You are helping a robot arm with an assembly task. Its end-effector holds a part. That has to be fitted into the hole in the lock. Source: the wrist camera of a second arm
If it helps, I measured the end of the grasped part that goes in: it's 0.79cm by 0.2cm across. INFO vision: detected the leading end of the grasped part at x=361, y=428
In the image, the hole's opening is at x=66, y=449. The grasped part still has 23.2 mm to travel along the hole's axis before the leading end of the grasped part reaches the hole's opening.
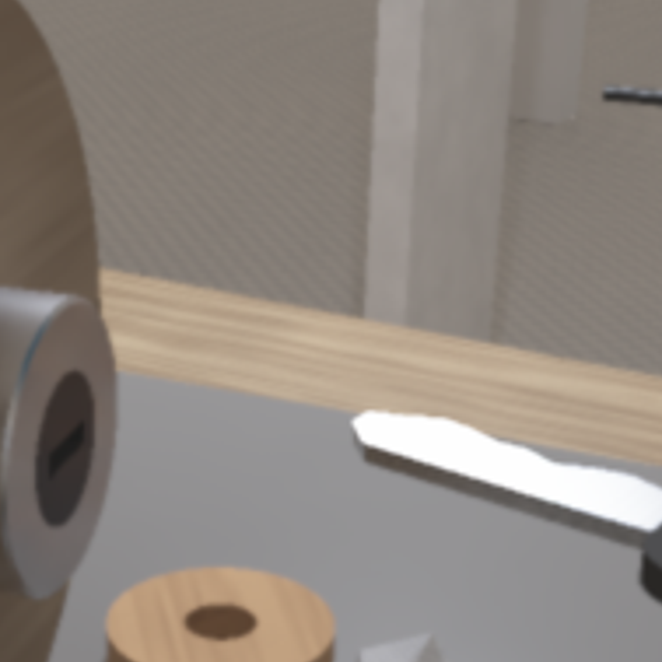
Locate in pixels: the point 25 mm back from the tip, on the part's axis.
x=612, y=504
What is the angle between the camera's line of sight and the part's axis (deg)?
60°
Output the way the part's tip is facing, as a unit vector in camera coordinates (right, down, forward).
[-0.78, -0.28, 0.55]
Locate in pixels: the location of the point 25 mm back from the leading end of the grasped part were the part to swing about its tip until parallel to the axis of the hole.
x=642, y=465
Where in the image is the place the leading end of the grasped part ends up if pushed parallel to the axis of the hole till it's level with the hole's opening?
x=120, y=395
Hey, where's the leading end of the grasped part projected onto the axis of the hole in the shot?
x=322, y=486
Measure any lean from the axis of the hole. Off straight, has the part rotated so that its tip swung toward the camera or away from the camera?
Away from the camera
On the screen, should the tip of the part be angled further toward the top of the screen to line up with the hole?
No
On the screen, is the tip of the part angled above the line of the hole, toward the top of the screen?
Yes
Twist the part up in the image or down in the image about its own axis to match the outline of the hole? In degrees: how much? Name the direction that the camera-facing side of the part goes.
up, 1°
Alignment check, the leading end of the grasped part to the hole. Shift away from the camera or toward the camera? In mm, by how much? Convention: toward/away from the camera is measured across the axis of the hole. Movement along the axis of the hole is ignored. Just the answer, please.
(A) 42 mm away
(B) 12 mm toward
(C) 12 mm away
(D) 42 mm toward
B
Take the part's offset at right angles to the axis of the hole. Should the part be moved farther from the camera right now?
No
